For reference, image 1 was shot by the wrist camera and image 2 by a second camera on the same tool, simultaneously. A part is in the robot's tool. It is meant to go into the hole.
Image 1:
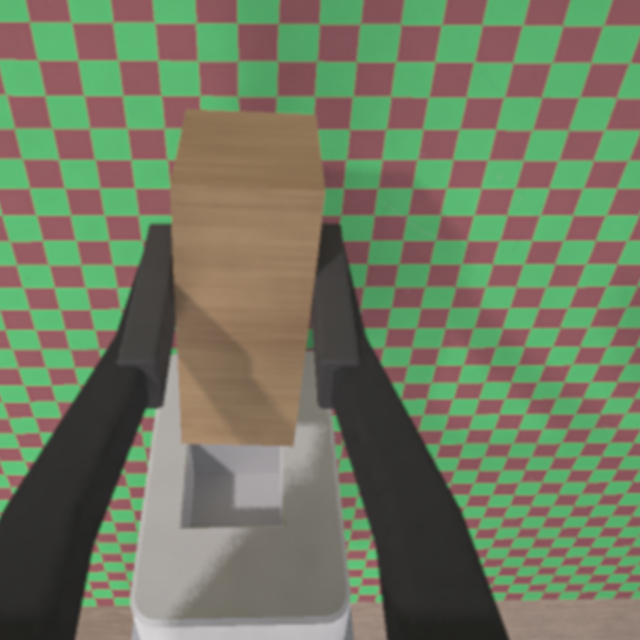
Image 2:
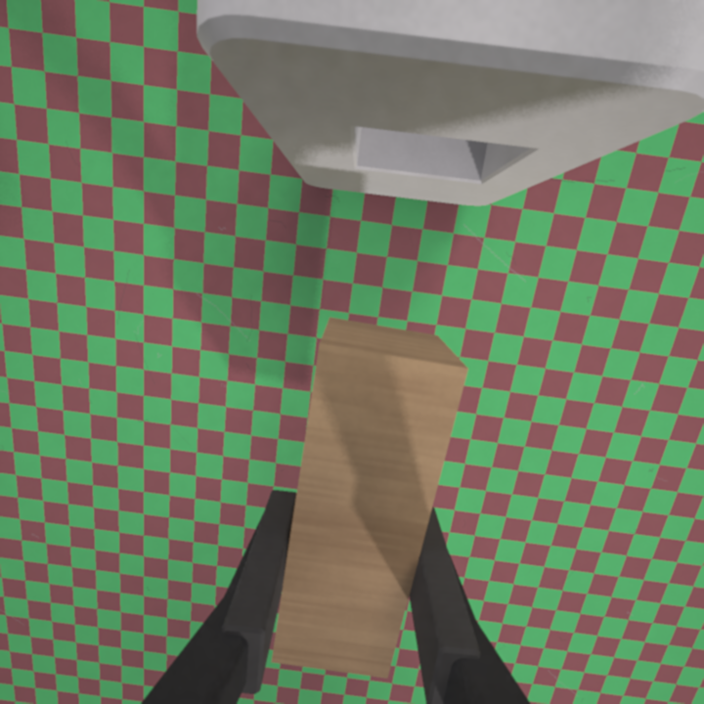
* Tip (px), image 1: x=239, y=397
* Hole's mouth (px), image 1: x=233, y=477
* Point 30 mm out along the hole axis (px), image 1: x=229, y=410
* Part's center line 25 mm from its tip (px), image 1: x=242, y=326
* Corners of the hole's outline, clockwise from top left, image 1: x=189, y=435, x=280, y=433, x=283, y=524, x=181, y=526
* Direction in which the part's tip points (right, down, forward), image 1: [-0.05, 0.82, 0.58]
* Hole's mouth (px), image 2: x=428, y=160
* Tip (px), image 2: x=388, y=338
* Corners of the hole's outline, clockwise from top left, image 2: x=354, y=127, x=534, y=149, x=480, y=183, x=356, y=168
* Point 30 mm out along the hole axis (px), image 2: x=403, y=328
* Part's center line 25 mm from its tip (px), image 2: x=366, y=449
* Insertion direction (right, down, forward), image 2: [0.12, -0.96, -0.24]
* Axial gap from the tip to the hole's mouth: 32.6 mm
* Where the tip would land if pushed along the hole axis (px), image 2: x=413, y=161
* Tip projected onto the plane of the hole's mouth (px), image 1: x=242, y=471
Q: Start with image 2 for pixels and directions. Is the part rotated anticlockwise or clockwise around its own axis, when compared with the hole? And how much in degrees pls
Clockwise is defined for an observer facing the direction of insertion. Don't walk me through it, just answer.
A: 1° clockwise
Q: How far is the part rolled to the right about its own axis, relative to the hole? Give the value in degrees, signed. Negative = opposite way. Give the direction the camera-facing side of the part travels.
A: 1
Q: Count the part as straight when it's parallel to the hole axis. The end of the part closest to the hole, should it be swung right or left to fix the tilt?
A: It should be swung left.
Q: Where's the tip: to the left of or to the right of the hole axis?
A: Left
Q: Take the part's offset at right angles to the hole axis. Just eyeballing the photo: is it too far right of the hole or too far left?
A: It's too far left.
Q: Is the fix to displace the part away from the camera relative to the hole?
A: No
